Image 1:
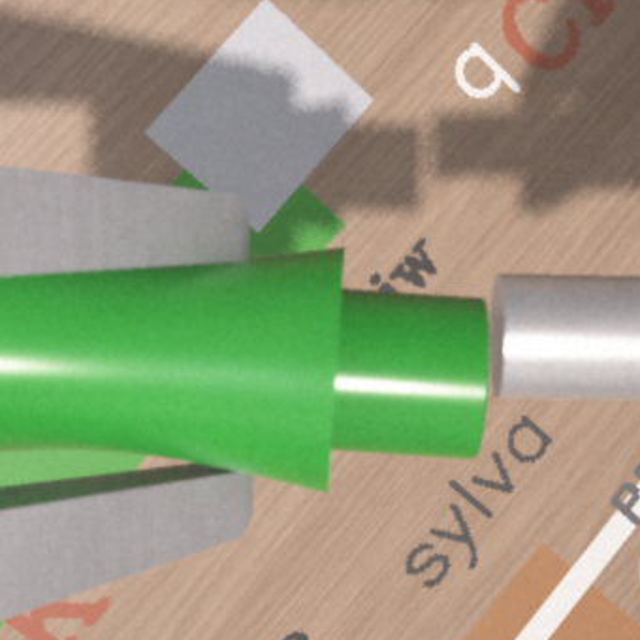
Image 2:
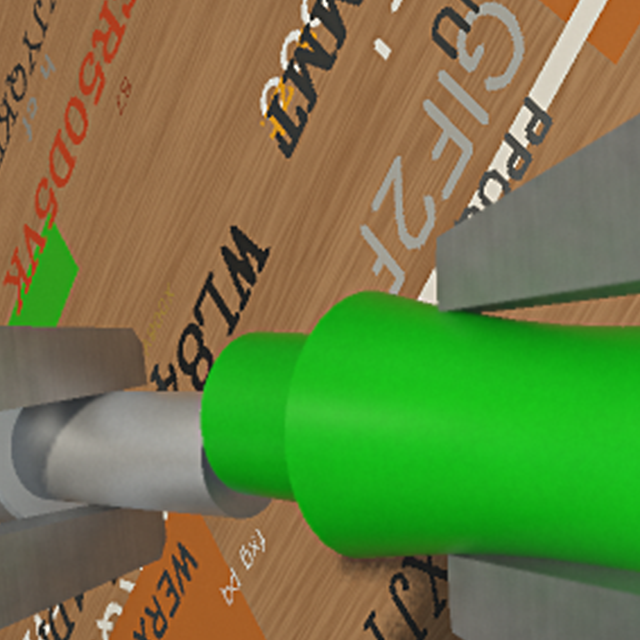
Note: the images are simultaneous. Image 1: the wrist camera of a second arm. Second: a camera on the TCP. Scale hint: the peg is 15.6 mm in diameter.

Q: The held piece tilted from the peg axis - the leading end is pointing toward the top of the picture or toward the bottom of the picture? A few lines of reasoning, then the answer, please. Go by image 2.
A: Leading end at [255, 412]
30 mm back along its center line: [463, 432]
If it were straight, that would be at [463, 418]
The difference has a component of 13.6 px toward the bottom of the picture
At about 9.32 px/mm, that's 13.6 / 9.32 = 1.5 mm
Its back end leans asin(1.5 / 30) = 3° that way, so its leading end points toward the top of the picture
Final answer: Up

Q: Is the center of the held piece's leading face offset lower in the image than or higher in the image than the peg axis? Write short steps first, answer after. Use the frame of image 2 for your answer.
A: Leading end at [255, 412], peg at [244, 455]
Gap along the axis ≈ 2.2 mm
Pushed straight on, it lands at [241, 412]
Its miss has a component of 42.8 px toward the top of the picture
Scale that way ≈ 8.13 px/mm
Offset = 42.8 / 8.13 = 5.3 mm
Final answer: Higher

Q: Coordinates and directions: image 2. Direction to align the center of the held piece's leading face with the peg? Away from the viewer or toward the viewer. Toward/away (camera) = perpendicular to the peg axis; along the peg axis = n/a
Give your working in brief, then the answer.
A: Image 2: leading end at [255, 412], peg at [244, 455]
Image 1: leading end at [479, 378], peg at [497, 335]
Let g be the gap along the axis, d the offset away from image 2's camera, and s the offset downward in image 2
s ≈ -5.3 mm
In image 2 it looks 1.0 mm out along the axis: 0.74 g + 0.67 d + 0.01 s = 1.0
In image 1 it looks 2.2 mm out along the axis: 0.99 g + 0.12 d - 0.03 s = 2.2
Solving: g = 2.2 mm, d = -0.8 mm
Final answer: Away
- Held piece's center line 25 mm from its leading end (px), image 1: [278, 364]
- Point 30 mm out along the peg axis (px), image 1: [256, 331]
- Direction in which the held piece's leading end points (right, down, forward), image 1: [1.00, 0.07, 0.02]
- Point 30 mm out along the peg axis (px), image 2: [449, 467]
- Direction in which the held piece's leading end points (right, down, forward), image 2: [-0.69, 0.01, 0.73]
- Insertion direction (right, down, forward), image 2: [-0.69, 0.06, 0.72]
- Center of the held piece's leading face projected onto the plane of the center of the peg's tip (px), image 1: [496, 378]
